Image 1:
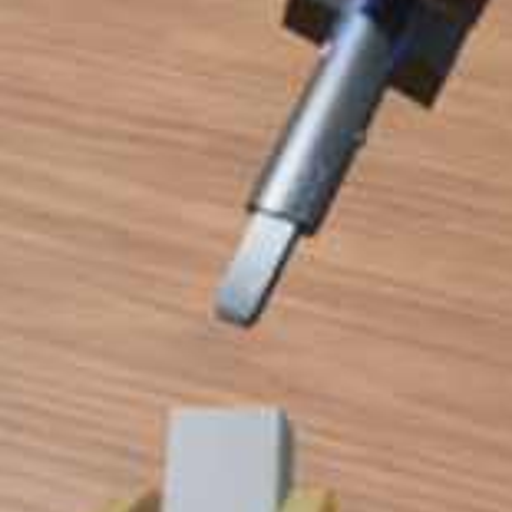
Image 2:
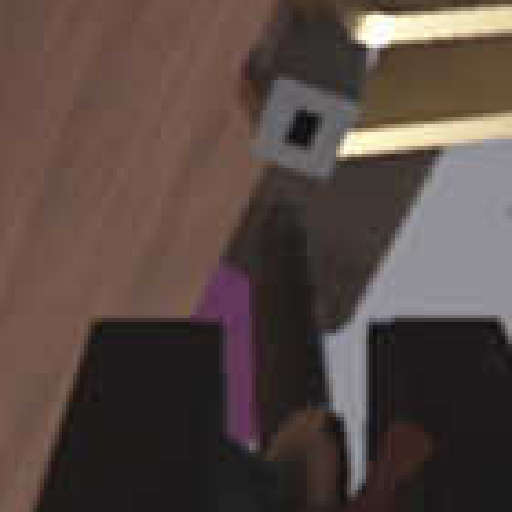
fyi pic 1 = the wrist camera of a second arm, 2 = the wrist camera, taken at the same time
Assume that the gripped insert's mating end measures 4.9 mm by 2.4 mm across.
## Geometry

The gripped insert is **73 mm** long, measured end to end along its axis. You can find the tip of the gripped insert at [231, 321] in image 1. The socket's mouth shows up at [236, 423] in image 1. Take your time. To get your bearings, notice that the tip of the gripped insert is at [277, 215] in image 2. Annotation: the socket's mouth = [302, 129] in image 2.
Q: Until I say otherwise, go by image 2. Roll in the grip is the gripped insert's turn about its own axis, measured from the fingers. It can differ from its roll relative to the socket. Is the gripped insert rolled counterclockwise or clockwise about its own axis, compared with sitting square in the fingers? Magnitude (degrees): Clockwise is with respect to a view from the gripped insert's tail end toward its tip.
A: Clockwise, 26°

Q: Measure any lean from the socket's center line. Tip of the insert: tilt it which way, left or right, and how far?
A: 7° to the right

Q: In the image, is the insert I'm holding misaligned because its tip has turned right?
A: No

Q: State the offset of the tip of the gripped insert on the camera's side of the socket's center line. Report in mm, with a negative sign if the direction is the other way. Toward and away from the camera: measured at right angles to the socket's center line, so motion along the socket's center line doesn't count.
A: -1.3

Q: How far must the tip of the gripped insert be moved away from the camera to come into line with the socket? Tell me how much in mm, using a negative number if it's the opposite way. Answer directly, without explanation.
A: -1.3

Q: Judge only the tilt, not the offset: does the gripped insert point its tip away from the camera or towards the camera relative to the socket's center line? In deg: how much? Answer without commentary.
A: Away, 22°

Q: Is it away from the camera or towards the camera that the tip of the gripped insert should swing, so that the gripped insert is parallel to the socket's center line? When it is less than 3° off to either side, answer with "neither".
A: Towards

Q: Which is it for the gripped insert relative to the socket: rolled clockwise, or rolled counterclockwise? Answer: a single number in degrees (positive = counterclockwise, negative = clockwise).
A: -8

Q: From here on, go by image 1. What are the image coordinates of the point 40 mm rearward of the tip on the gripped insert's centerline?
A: [372, 34]

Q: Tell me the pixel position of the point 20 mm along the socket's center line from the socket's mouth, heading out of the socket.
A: [246, 261]

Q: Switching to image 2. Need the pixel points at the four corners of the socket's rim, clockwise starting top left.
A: [297, 107], [323, 116], [307, 150], [282, 141]

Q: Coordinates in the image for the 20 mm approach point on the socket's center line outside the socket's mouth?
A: [274, 259]

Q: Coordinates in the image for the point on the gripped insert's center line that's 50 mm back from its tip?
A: [297, 482]

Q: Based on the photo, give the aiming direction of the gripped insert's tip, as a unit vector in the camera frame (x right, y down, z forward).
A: [0.00, -0.32, 0.95]

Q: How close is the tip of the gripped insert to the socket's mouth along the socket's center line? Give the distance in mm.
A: 12.6 mm

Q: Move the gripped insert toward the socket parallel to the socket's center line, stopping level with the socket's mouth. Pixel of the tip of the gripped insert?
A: [295, 136]

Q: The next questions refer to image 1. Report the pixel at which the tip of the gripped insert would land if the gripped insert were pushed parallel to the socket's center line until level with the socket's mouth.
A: [224, 425]
